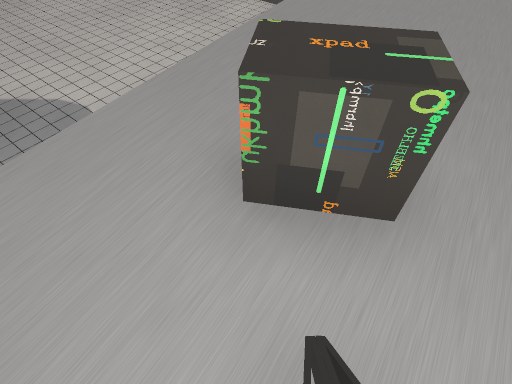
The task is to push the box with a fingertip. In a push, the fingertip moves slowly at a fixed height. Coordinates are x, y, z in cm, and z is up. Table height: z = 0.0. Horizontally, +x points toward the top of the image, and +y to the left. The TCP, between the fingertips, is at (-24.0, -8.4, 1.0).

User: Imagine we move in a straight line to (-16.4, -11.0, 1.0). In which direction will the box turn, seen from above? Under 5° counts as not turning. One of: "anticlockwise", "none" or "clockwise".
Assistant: anticlockwise

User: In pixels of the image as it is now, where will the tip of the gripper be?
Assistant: (346, 180)

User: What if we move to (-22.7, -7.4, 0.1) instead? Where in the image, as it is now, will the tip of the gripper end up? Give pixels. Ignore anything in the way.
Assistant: (280, 316)
